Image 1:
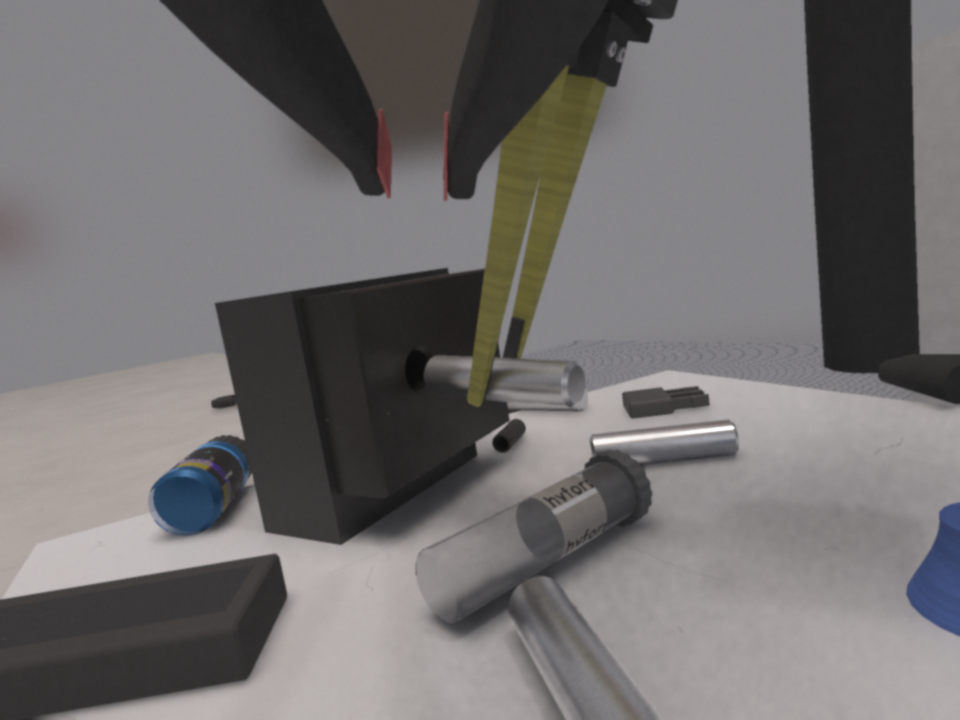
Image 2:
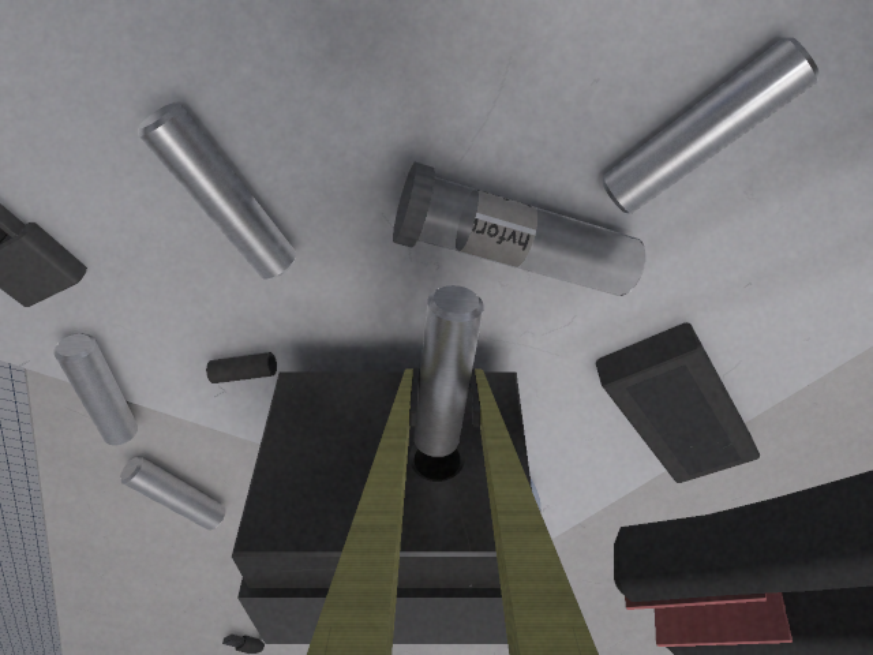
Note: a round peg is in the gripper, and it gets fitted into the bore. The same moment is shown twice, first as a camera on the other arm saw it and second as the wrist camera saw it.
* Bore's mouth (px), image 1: (420, 370)
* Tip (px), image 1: (434, 375)
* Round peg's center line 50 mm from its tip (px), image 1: (557, 383)
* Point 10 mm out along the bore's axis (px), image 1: (443, 369)
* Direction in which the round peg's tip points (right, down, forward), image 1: [-0.80, -0.03, 0.60]
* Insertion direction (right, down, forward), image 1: [-0.84, 0.04, 0.54]
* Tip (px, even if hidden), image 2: (435, 440)
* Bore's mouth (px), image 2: (437, 456)
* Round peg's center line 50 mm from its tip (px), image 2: (453, 319)
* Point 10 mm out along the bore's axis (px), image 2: (437, 438)
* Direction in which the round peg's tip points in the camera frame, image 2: [-0.09, 0.76, 0.65]
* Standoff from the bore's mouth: 5.6 mm
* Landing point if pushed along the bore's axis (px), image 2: (435, 450)
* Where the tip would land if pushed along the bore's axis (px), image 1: (422, 375)
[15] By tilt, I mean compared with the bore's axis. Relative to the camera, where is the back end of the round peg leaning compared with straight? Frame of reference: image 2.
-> Away from the camera
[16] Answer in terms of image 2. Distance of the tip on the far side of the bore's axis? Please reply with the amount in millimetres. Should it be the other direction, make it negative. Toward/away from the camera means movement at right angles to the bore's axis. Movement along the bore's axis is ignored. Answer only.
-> 2.2
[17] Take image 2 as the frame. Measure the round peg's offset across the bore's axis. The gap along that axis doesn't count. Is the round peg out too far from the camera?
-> Yes
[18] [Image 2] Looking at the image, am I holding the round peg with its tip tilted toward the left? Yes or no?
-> Yes
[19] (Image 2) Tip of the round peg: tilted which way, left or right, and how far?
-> 5° to the left
